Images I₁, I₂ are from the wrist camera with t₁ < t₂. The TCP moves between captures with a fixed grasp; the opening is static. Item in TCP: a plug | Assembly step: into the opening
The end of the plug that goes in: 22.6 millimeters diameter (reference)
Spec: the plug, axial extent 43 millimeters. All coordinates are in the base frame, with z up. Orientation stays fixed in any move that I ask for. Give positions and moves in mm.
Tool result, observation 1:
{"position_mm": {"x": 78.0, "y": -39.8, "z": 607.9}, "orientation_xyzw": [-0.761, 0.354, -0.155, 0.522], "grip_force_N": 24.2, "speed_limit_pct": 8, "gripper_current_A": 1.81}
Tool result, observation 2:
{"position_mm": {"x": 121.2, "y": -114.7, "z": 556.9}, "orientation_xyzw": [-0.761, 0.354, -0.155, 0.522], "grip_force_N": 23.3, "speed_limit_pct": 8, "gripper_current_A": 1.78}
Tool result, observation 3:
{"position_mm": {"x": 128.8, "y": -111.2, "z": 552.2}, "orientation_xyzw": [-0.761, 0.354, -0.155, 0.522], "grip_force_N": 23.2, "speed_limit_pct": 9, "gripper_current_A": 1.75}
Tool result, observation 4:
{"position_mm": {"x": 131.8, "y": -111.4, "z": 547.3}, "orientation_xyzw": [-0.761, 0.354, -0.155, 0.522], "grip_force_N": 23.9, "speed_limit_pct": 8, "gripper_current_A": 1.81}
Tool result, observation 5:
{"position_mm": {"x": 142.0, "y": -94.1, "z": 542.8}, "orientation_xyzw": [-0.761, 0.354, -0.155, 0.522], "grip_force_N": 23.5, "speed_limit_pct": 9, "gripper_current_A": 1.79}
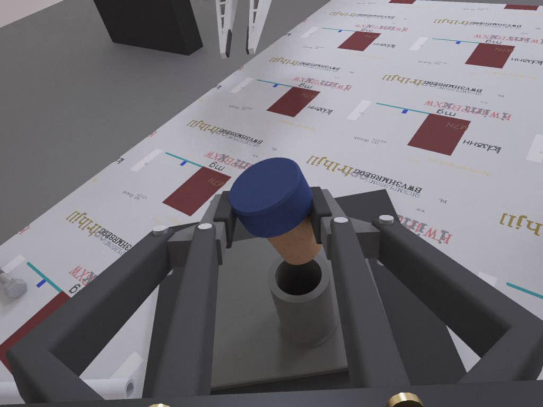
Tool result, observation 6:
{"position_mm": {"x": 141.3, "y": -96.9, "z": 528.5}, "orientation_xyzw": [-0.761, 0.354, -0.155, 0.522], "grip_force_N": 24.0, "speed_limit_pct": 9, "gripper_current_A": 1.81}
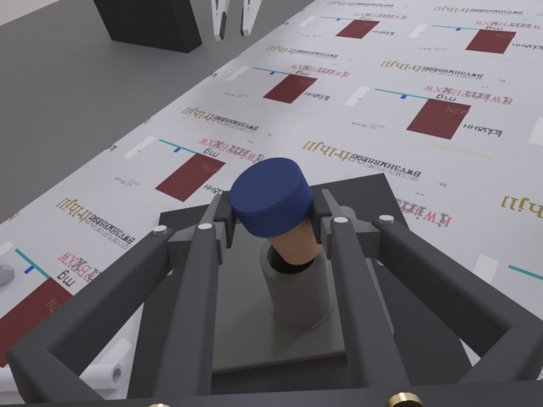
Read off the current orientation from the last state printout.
[-0.761, 0.354, -0.155, 0.522]
